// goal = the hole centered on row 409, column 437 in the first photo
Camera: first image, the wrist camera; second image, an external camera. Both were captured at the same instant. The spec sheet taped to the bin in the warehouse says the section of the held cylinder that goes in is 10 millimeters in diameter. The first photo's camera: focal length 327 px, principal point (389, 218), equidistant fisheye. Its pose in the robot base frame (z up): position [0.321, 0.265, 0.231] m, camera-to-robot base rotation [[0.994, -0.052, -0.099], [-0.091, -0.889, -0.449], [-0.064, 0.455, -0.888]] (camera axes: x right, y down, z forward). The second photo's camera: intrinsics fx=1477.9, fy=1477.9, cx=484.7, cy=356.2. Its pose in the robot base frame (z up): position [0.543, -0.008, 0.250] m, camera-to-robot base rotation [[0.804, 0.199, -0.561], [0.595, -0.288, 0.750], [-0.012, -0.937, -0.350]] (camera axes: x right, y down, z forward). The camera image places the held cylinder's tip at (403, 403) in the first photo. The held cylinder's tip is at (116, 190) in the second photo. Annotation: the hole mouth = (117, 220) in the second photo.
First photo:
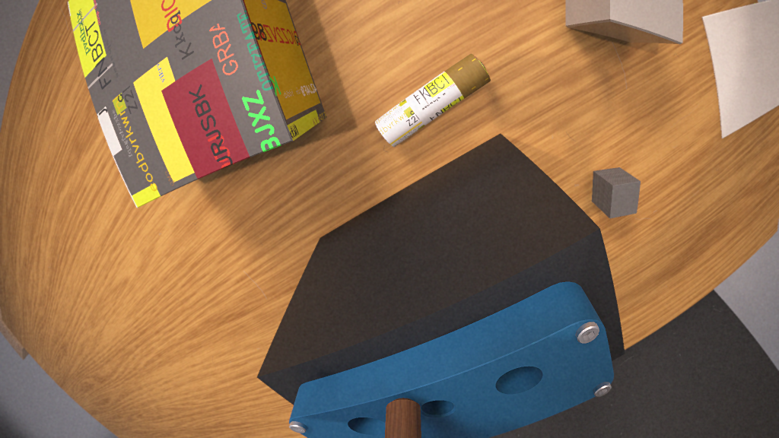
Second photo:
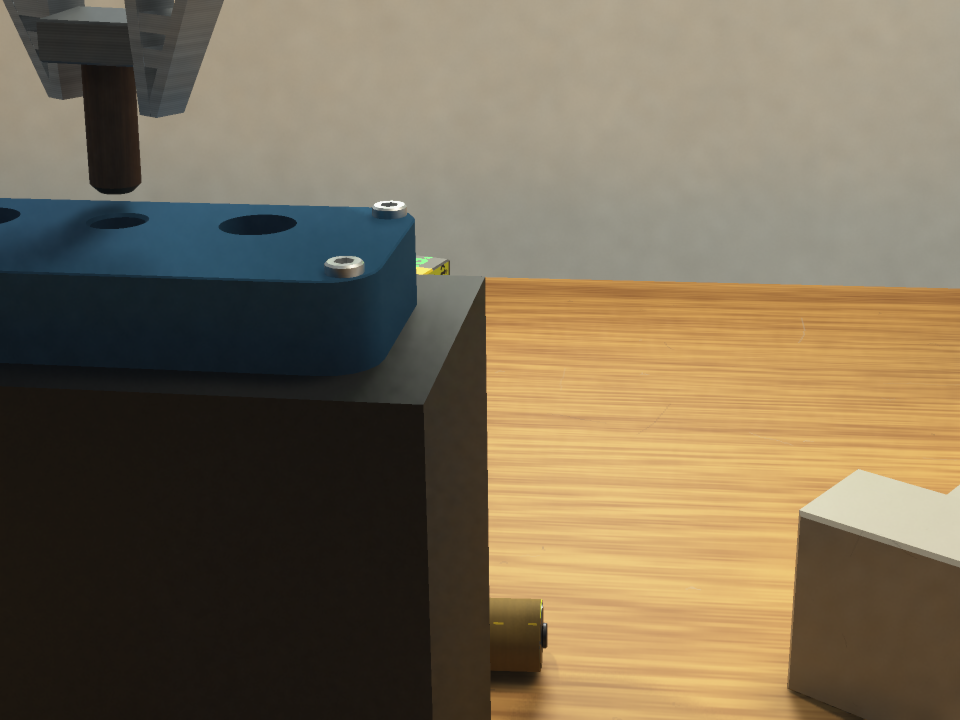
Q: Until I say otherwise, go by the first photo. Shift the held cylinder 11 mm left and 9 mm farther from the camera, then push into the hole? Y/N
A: No. That move goes the wrong way. Shift the held cylinder 11 mm right and 9 mm farther from the camera. Then guide it straight in.
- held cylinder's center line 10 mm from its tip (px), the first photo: (403, 432)
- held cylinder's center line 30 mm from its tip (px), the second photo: (106, 37)
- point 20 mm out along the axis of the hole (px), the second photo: (106, 116)
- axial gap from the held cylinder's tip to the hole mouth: 3 mm
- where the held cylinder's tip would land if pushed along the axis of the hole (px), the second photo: (117, 203)
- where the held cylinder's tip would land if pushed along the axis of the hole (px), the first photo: (403, 396)
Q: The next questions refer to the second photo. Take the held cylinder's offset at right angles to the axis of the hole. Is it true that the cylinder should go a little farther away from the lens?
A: No
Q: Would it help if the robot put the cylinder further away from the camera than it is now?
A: No
